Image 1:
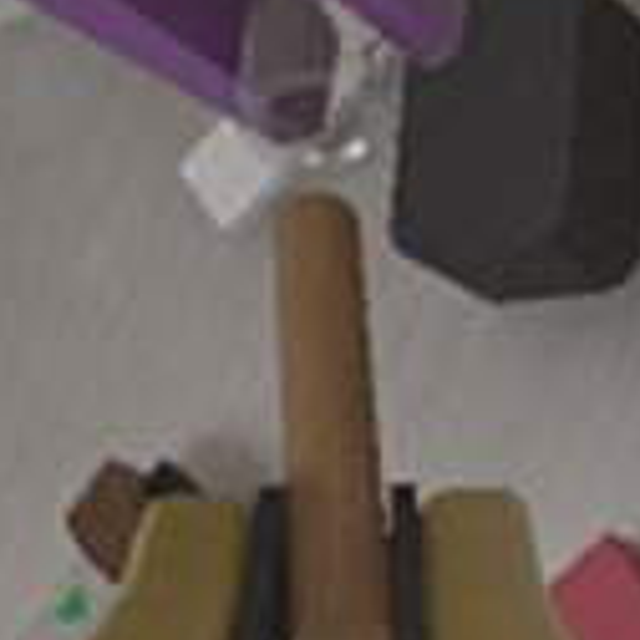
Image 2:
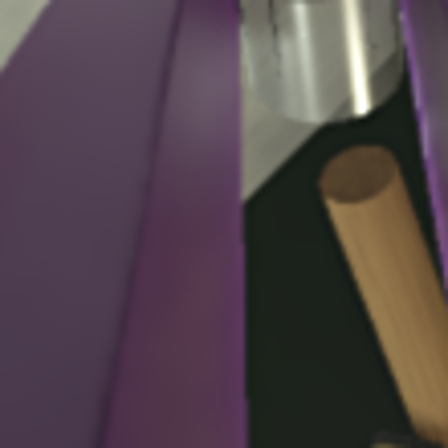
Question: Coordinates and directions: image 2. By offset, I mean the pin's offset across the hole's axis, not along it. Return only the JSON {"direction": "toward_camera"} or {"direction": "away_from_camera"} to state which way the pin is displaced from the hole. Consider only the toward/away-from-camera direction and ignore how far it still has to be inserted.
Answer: {"direction": "toward_camera"}

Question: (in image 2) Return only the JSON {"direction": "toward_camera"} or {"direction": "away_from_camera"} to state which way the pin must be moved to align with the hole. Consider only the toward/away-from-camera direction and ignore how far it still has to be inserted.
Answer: {"direction": "away_from_camera"}

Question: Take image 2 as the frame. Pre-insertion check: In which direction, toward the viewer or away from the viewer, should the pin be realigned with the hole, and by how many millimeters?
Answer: Away from the viewer, 0.8 mm

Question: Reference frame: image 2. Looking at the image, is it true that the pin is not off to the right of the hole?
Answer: No

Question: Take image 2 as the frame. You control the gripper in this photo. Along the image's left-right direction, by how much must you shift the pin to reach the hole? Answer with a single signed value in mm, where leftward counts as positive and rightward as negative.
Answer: +1.7 mm

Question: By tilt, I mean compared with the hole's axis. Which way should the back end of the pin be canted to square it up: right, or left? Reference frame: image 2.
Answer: It should be canted left.

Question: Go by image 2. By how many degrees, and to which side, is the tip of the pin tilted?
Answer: 11° to the left

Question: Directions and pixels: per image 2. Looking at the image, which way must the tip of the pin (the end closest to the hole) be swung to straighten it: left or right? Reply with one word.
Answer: right

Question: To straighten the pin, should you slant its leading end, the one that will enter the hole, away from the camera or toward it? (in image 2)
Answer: toward

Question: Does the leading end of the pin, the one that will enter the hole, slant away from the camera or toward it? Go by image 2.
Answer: away
